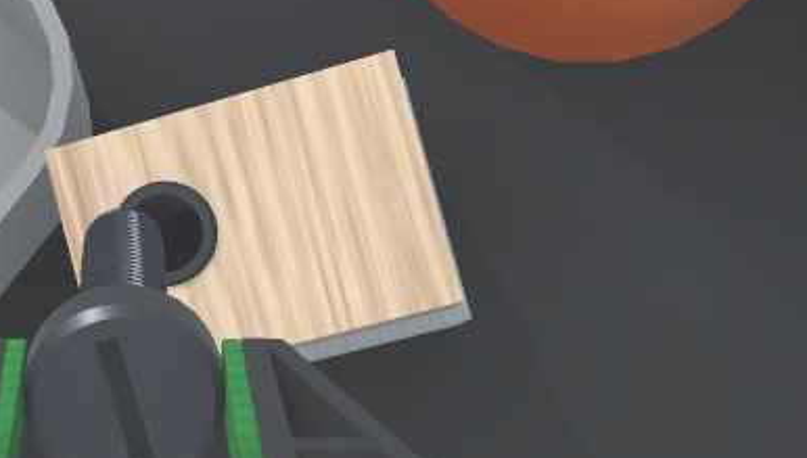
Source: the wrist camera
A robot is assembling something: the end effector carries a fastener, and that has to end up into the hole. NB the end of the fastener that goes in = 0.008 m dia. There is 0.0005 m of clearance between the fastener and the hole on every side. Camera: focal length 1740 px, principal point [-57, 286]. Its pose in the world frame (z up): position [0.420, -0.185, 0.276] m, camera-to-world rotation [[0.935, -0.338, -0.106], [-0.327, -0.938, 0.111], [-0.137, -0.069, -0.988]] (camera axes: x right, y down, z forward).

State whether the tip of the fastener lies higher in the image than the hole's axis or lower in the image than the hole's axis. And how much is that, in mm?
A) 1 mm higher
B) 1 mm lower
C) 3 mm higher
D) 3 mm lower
D
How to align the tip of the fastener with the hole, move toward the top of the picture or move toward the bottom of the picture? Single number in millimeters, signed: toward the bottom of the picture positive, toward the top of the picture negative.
-3
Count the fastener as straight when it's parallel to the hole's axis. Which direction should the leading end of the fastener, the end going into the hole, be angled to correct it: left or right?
right
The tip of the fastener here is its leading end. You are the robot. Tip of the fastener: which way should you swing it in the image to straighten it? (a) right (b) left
a
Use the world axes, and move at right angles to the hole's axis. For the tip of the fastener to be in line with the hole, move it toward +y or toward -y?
+y
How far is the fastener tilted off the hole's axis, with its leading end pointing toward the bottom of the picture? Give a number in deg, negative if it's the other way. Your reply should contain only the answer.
-20
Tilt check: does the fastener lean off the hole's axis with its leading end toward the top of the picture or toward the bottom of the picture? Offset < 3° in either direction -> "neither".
up
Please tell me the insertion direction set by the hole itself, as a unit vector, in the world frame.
[0.12, -0.01, -0.99]
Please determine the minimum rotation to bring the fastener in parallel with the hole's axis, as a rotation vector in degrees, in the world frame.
[-22, -1, -3]
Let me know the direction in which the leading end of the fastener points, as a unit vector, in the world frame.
[0.09, 0.36, -0.93]
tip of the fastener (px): [123, 245]
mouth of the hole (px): [163, 233]
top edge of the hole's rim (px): [163, 193]
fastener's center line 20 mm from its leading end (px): [123, 311]
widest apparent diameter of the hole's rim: 80 px
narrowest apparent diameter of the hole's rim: 78 px
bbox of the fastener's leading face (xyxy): [83, 207, 162, 282]
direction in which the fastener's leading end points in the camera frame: [0.10, -0.31, 0.95]
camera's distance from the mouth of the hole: 19.9 cm
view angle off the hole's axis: 8°
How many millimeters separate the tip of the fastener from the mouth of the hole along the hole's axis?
Can't tell exactly when looking along the axis: probably 23 to 44 mm. A side view would help.
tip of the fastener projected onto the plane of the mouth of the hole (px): [162, 261]
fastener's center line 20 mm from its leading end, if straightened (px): [87, 231]
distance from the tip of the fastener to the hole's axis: 3 mm
